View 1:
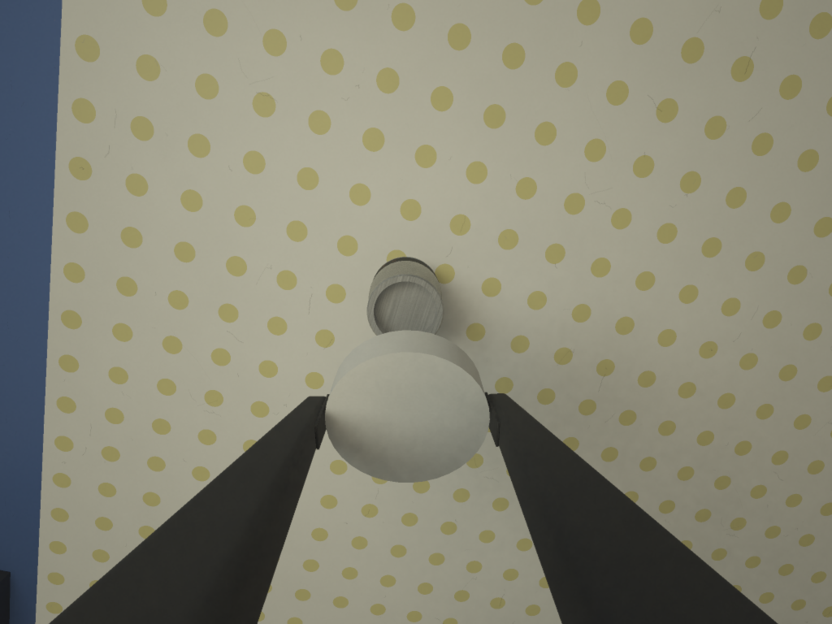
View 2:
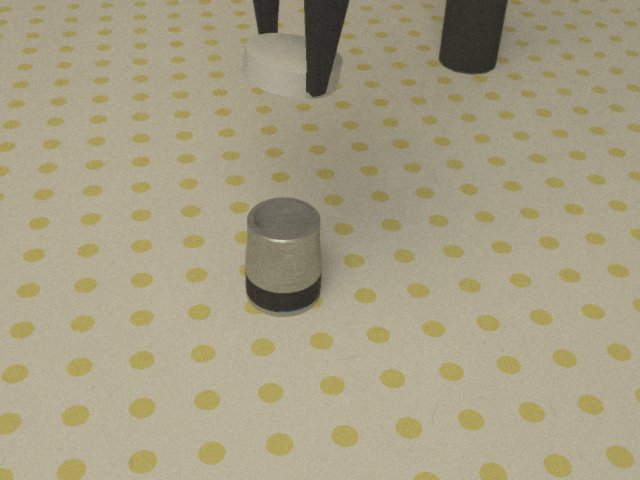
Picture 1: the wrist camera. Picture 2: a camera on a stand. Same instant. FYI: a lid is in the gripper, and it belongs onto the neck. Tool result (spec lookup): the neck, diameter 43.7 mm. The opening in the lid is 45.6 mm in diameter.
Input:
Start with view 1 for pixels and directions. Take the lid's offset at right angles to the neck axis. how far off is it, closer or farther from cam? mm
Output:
farther, 3.6 mm
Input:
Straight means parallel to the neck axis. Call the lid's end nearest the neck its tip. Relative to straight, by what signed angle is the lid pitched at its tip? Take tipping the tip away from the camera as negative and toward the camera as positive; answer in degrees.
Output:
+8.8°
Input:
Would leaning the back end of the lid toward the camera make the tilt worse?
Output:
No
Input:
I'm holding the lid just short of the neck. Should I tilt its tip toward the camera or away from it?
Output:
Away from the camera.
